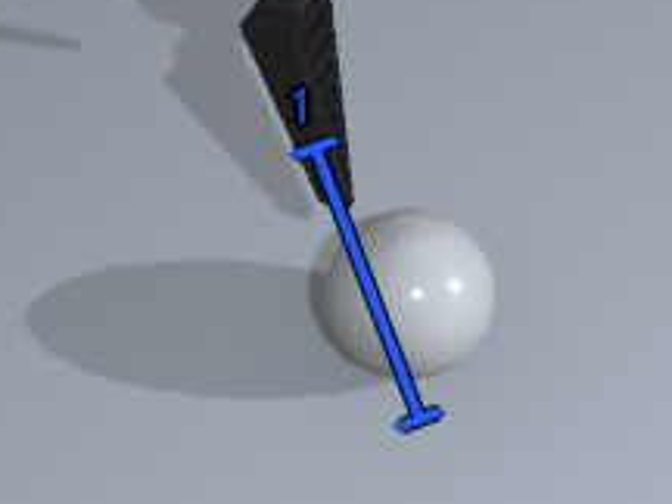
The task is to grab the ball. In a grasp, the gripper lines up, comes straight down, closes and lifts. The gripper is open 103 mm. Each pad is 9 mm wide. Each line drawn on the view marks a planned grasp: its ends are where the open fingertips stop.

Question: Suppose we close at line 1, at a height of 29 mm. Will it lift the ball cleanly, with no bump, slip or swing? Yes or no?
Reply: Yes
